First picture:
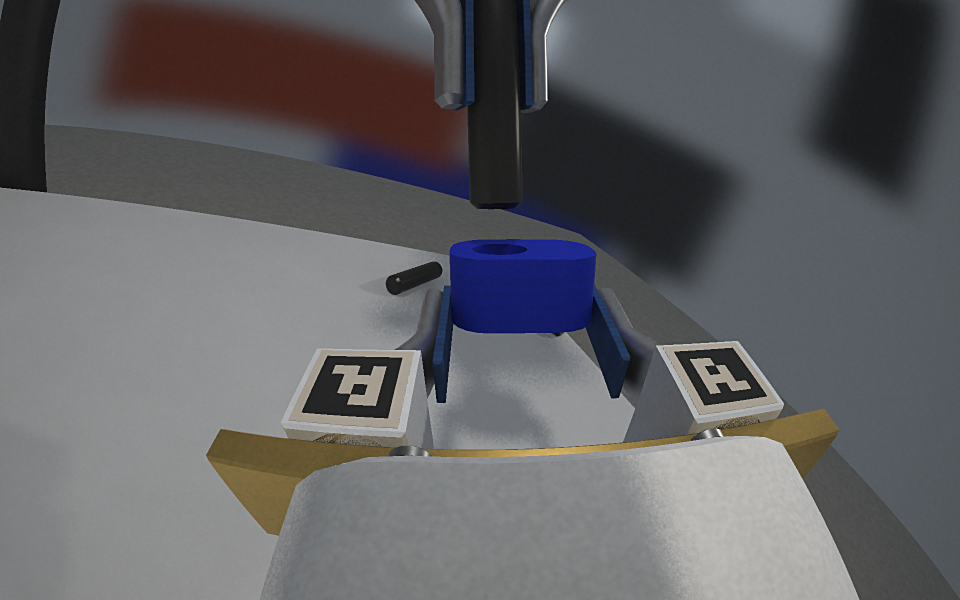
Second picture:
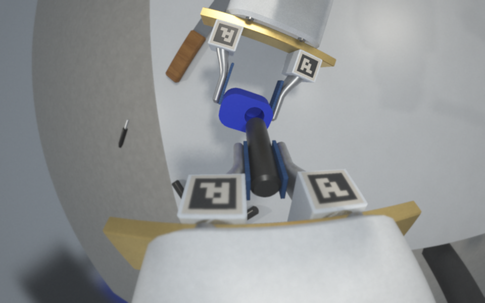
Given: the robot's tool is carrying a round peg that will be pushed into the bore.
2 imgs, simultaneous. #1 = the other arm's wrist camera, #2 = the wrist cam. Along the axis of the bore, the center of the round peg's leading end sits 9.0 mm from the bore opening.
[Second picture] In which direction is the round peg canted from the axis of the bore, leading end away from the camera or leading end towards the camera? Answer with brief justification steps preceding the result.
If it were straight, the round peg would be seen about 25° from end-on
It's seen about 27° from end-on
Its rear end leans 27 - 25 = 2° away from the camera, so its leading end points towards the camera
Final answer: Towards

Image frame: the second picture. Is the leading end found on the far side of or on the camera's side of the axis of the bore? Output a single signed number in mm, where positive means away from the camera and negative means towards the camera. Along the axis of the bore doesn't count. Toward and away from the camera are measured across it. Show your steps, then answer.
The second picture: leading end at (255, 125), bore at (254, 116)
The first picture: leading end at (496, 207), bore at (499, 248)
Let g be the gap along the axis, d the offset away from the second picture's camera, and s the offset to the right in the second picture
s ≈ -0.5 mm
In the second picture it looks 5.3 mm out along the axis: 0.38 g + 0.92 d + 0.01 s = 5.3
In the first picture it looks 9.2 mm out along the axis: 0.98 g + 0.17 d - 0.11 s = 9.2
Solving: g = 9.0 mm, d = 2.1 mm
Final answer: 2.1
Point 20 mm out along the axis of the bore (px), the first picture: (499, 159)
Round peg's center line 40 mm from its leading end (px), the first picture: (491, 37)
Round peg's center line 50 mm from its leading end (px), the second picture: (266, 187)
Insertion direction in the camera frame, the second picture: [-0.01, -0.52, 0.85]
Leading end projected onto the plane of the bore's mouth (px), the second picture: (254, 119)
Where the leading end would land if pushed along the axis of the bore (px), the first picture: (496, 247)

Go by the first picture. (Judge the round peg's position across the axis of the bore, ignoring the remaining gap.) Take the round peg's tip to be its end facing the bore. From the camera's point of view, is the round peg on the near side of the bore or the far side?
The far side.

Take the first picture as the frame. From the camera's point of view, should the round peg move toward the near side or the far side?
Toward the near side.
